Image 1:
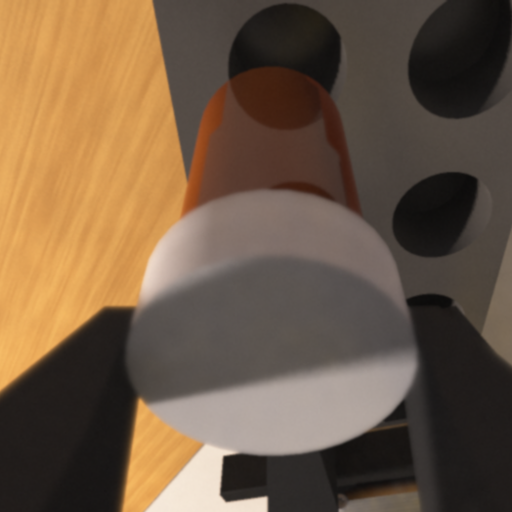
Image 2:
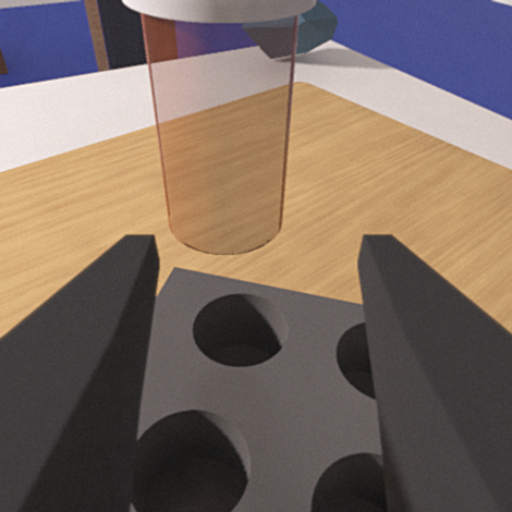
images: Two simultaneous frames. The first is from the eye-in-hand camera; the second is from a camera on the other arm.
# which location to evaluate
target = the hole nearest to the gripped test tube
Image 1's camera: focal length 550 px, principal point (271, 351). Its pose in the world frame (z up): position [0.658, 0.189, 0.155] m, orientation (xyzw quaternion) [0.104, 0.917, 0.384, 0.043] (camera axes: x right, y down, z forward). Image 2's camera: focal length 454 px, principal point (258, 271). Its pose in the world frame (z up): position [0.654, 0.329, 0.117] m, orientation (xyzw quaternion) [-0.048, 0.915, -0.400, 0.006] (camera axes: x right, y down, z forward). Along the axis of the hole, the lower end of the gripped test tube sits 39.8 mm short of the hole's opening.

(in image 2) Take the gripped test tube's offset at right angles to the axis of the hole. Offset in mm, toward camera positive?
-2 mm
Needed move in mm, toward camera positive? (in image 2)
2 mm
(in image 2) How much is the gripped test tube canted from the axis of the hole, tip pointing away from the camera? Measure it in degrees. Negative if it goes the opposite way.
0.0
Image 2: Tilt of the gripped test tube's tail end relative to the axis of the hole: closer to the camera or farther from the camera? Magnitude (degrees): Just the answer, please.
0.0°
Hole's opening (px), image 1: (287, 71)
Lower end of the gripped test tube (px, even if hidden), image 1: (271, 141)
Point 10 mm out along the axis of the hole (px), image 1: (288, 86)
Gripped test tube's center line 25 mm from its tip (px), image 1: (271, 207)
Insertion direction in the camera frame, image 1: [0.00, -0.71, 0.70]
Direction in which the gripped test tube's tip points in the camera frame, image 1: [0.00, -0.71, 0.70]
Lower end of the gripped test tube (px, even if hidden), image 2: (226, 221)
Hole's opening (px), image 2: (240, 327)
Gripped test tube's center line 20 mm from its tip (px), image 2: (224, 149)
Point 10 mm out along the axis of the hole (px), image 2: (240, 305)
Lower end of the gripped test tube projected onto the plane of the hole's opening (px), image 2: (228, 323)
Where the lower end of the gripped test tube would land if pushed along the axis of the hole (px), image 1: (271, 70)
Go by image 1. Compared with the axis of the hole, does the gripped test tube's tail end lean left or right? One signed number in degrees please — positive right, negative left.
0.0
